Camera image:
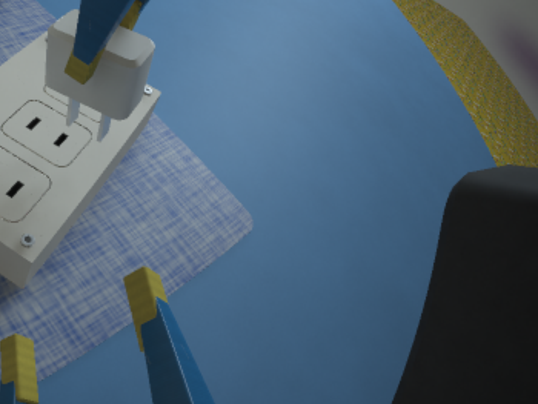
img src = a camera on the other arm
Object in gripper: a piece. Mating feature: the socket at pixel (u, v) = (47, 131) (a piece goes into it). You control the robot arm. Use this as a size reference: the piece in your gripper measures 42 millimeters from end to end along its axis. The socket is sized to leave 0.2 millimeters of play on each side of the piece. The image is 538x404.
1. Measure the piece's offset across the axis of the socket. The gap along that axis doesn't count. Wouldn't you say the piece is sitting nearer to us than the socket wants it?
Yes

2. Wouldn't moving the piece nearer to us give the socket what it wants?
No

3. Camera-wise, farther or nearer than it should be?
Nearer

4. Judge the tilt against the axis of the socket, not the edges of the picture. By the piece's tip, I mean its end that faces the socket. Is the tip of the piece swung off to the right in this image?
Yes.

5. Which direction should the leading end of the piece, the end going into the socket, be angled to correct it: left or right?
left

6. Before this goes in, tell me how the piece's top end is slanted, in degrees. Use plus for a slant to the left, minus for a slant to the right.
+7°

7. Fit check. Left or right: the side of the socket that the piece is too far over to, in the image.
Right

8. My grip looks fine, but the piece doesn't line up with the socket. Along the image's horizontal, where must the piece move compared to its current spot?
To the left of it.

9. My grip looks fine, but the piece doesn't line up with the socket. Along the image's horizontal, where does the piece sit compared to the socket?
To the right of it.
